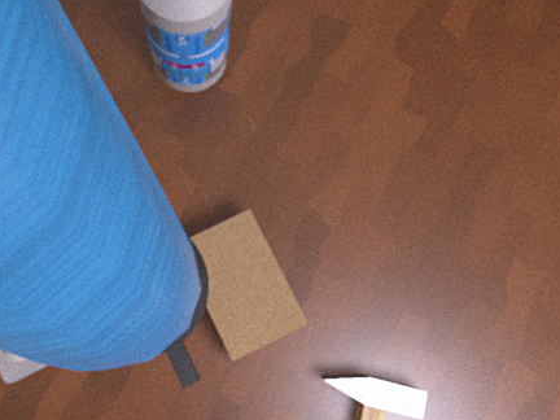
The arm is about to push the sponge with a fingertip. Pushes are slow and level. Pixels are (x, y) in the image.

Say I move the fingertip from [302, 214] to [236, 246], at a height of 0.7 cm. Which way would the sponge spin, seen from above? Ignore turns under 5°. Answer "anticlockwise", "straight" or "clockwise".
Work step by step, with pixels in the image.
In the image, it goes mostly left.
The center of mass is at [240, 283].
The push's line passes above the center of mass.
Pushing left, above the center of mass, turns it counterclockwise.
Answer: anticlockwise
